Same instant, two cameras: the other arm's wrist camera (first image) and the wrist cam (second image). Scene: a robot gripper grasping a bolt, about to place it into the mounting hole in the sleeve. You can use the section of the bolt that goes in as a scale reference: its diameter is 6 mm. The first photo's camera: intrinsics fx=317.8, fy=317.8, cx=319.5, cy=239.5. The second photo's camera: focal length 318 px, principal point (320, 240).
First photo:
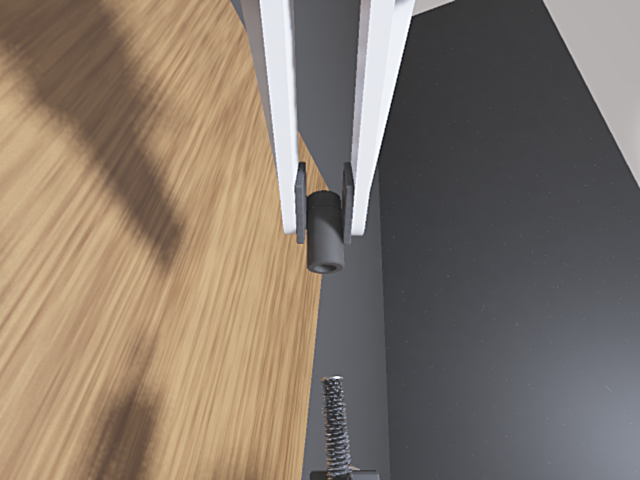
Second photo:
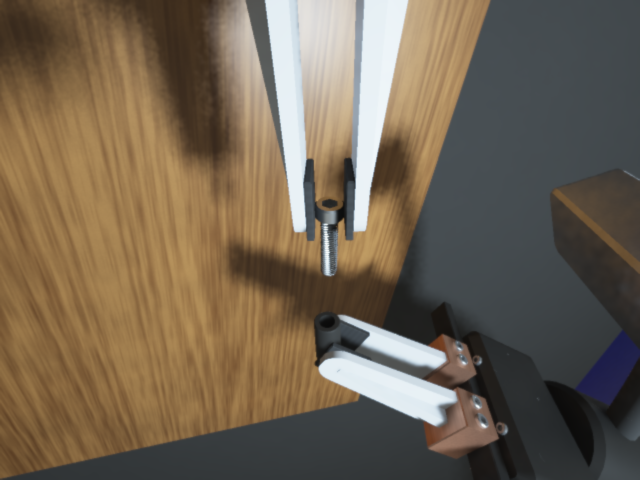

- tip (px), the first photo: (331, 377)
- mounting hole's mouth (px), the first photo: (325, 268)
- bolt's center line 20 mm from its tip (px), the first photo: (339, 472)
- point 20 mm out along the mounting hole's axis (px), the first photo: (327, 338)
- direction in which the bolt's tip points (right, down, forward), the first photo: [-0.07, -0.90, 0.44]
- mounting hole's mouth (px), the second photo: (327, 321)
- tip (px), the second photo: (328, 270)
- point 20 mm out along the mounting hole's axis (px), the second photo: (326, 287)
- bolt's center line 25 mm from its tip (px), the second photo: (329, 214)
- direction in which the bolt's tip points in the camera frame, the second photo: [0.01, 0.77, 0.64]
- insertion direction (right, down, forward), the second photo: [0.03, 0.80, 0.60]
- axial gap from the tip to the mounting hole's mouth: 29.8 mm
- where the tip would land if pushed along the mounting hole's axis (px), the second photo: (329, 322)
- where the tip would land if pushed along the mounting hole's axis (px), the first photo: (328, 267)
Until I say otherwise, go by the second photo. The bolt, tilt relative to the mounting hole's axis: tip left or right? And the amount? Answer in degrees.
left, 1°
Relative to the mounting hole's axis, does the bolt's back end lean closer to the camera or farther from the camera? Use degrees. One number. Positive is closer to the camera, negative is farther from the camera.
+3
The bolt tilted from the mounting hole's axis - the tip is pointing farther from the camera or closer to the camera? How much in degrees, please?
farther, 3°
